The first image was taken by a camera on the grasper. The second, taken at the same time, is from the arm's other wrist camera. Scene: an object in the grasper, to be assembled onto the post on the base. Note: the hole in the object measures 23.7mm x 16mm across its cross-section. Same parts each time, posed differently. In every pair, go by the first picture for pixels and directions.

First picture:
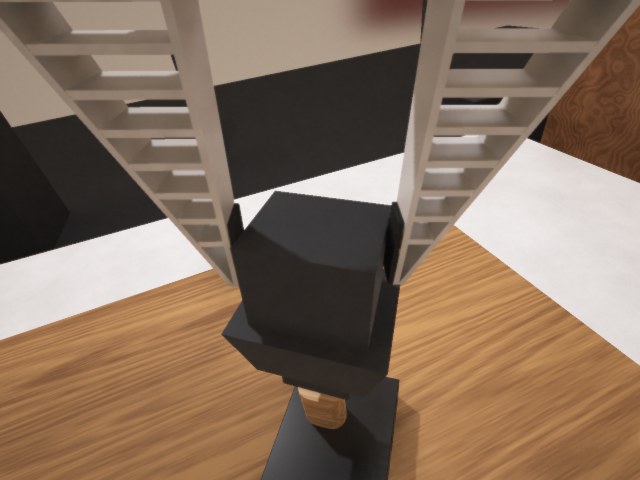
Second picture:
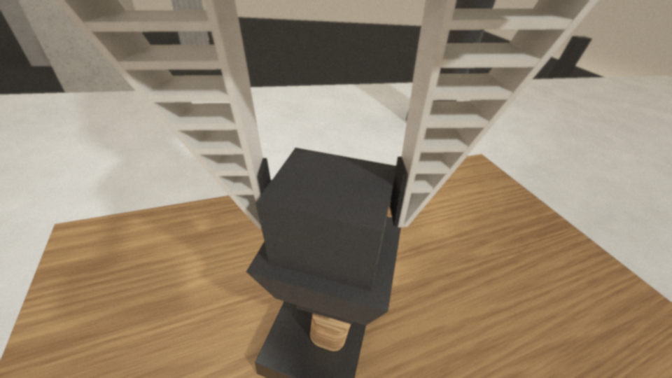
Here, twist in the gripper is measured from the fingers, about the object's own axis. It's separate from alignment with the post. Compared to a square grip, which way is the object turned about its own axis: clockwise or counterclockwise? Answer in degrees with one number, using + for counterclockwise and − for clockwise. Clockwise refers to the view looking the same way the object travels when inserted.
-17
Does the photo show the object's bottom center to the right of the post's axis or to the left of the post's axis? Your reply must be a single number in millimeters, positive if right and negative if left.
2.6
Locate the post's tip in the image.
(320, 386)
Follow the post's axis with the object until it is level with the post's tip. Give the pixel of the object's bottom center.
(326, 389)

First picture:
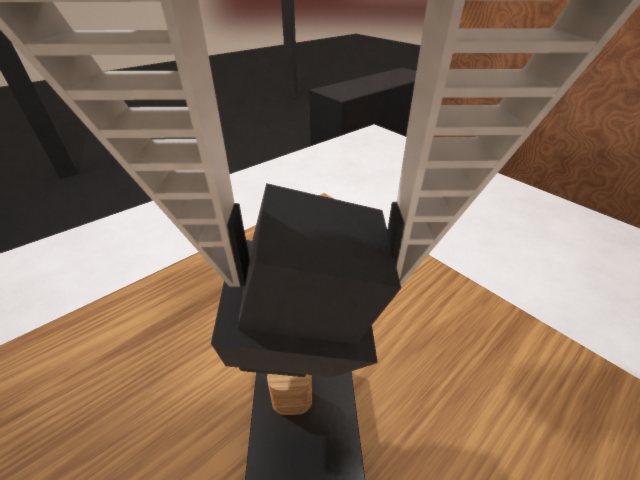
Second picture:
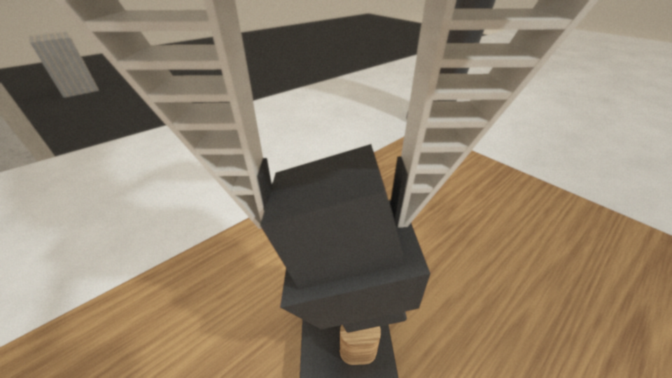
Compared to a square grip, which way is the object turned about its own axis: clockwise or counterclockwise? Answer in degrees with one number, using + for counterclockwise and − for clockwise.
1
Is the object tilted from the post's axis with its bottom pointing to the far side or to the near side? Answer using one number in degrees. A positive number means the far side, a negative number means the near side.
9
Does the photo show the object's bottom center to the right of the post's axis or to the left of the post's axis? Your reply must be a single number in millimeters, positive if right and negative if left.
-5.4
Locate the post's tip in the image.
(289, 375)
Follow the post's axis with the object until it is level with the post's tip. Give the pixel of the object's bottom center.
(278, 377)
